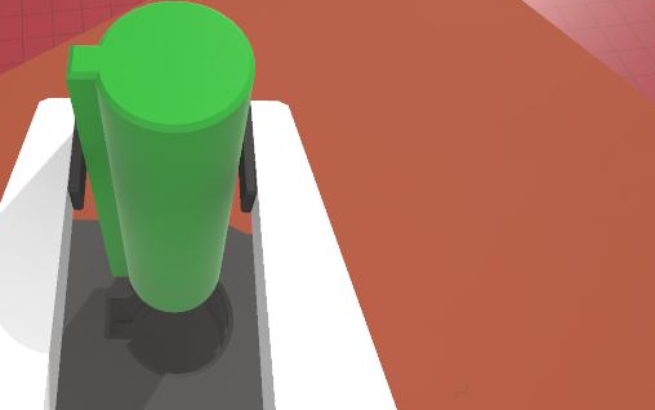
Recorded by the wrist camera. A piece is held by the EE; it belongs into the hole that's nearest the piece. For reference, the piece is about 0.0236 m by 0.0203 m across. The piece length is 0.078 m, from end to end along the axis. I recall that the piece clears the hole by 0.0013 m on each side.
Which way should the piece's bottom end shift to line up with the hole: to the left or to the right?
Right
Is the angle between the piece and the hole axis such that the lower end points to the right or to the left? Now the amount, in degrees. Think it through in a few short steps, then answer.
Lower end at (173, 266)
50 mm back along its center line: (173, 161)
If it were straight, that would be at (180, 164)
The difference has a component of 6.5 px to the left
At about 6.3 px/mm, that's 6.5 / 6.3 = 1.0 mm
Its top leans asin(1.0 / 50) = 1° that way, so its lower end points to the right
Final answer: Right, 1°
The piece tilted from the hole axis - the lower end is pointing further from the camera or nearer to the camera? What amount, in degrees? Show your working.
If it were straight, the piece would be seen about 18° from end-on
It's seen about 19° from end-on
Its top leans 19 - 18 = 1° further from the camera, so its lower end points nearer to the camera
Final answer: Nearer, 1°
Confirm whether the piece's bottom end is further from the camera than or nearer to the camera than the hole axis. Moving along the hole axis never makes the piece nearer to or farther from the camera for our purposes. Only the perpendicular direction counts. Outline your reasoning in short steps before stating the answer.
Lower end at (173, 266), hole at (176, 316)
Gap along the axis ≈ 5.2 mm
Pushed straight in, it lands at (173, 273)
Its miss has a component of 42.4 px further from the camera
Scale that way ≈ 4.56 px/mm
Offset = 42.4 / 4.56 = 9.3 mm
Final answer: Further
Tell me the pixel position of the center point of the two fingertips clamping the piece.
(163, 109)
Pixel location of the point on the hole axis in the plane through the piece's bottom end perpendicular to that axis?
(177, 309)
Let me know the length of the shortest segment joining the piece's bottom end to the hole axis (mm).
9.4 mm
